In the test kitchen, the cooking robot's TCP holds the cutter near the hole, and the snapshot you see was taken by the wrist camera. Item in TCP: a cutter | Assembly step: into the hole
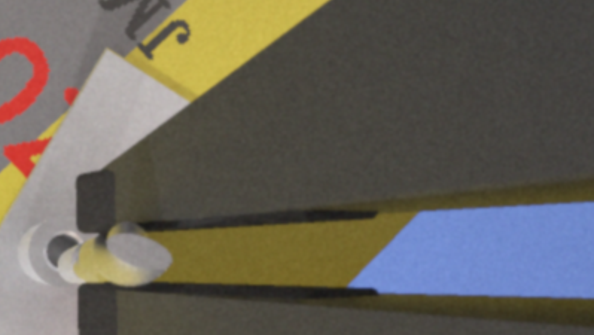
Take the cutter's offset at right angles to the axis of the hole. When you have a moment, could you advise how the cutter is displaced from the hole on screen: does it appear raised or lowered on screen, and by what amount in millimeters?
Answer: Lowered, 2.9 mm
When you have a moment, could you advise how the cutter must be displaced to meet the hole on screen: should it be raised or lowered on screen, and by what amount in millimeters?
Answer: Raised, 2.9 mm
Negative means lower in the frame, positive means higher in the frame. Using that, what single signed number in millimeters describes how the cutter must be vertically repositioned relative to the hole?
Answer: +2.9 mm
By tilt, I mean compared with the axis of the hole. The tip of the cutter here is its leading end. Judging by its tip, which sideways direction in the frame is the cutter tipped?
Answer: Right
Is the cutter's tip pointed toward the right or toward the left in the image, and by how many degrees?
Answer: Toward the right, 3°
